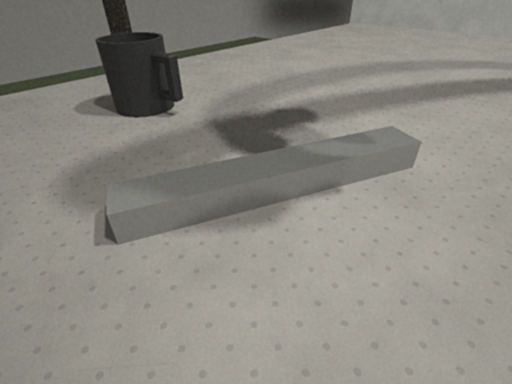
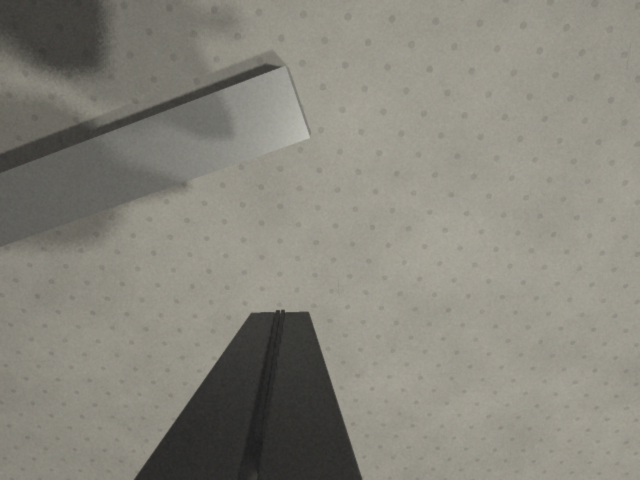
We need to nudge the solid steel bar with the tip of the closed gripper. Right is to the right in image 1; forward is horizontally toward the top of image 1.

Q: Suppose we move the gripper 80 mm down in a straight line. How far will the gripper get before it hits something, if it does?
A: All the way
